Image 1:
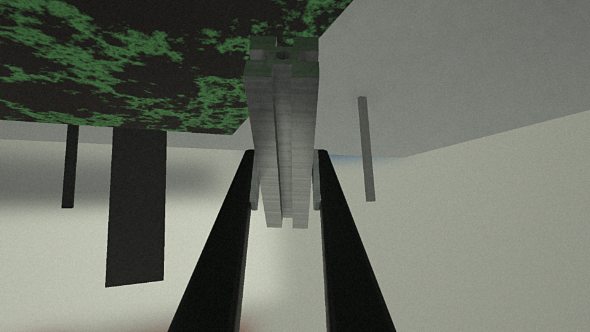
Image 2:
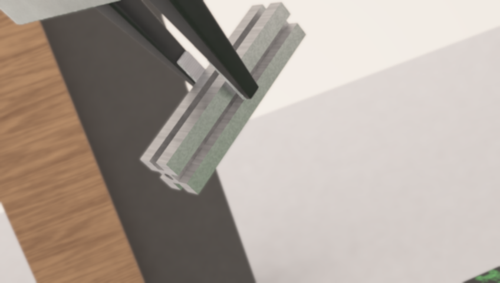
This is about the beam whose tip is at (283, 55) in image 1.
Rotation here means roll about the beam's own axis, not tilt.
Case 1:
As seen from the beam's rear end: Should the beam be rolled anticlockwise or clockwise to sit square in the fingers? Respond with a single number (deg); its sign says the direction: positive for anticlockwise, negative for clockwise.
-2
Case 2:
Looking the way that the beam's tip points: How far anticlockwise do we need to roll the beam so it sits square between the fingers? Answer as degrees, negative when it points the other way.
-2
